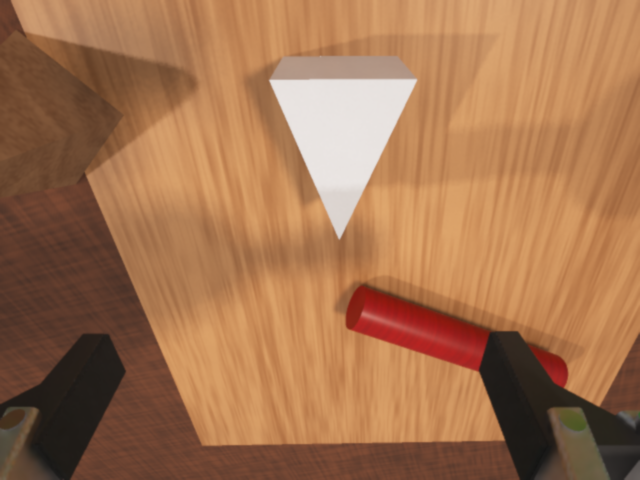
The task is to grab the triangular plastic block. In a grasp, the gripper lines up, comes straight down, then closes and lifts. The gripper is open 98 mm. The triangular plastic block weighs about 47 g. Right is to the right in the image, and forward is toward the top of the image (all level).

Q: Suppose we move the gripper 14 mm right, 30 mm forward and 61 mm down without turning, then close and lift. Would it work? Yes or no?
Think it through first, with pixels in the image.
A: Open fingertips: (210, 161) and (488, 155)
Their height above the table: 33 mm
Way in: clear.
The fingers overlap it by 9 mm from their tips.
Width at the pads: 26 mm
Once gripped, the pads press on it about 20° from head-on.
Weight: about 47 g
Center of mass: (340, 122), 9 mm horizontally from the middle of where it's gripped
The pads can hold that.
Answer: Yes

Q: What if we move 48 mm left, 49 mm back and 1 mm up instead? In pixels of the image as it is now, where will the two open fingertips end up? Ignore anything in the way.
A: (16, 450) and (304, 452)

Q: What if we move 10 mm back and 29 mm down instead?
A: (163, 306) and (448, 304)

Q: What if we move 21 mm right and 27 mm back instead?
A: (209, 412) and (532, 413)

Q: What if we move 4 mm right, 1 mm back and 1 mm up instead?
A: (130, 358) and (498, 357)

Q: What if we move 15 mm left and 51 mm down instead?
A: (139, 246) and (398, 242)

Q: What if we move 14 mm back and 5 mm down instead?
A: (139, 370) and (466, 369)
